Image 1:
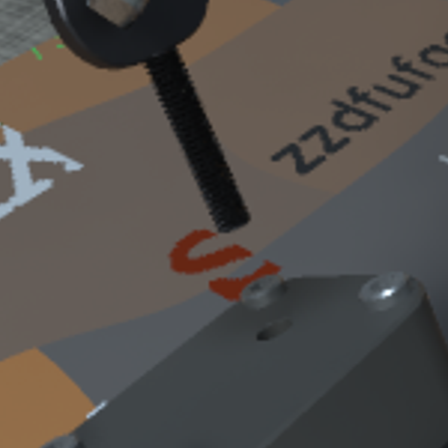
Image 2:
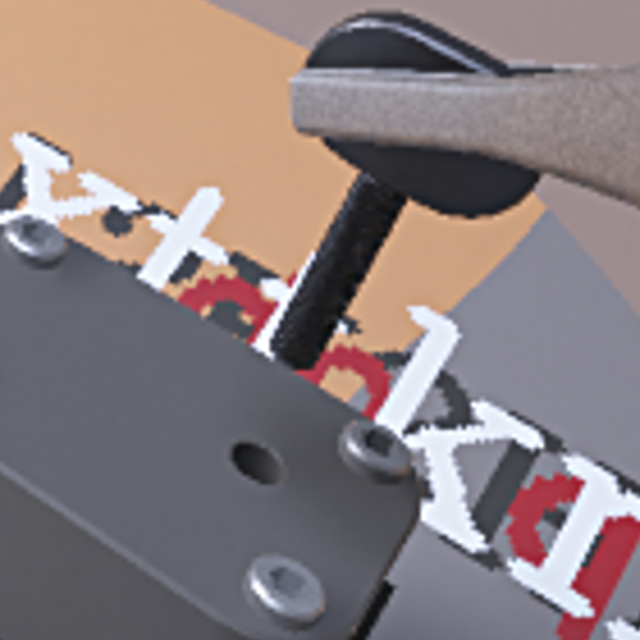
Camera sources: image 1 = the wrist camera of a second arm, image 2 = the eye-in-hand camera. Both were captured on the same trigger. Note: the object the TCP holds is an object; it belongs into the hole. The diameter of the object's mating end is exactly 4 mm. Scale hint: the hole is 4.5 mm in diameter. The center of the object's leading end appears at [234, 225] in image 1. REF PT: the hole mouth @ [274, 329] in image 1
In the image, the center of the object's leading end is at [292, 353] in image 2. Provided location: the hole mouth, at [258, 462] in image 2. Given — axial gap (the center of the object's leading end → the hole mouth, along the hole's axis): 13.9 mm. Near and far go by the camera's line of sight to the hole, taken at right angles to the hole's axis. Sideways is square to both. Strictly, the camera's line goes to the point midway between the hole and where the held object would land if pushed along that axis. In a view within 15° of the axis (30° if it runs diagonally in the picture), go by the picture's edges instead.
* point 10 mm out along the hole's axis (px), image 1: [236, 253]
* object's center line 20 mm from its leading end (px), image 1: [151, 34]
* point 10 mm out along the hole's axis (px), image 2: [303, 375]
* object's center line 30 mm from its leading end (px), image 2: [456, 51]
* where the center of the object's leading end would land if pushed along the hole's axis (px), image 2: [229, 477]
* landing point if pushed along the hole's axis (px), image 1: [288, 335]
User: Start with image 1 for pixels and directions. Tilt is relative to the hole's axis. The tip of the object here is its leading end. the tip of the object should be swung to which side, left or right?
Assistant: right
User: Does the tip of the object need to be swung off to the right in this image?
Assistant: Yes.
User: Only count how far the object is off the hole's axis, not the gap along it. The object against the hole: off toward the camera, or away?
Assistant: toward the camera
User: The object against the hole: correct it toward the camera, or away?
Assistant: away
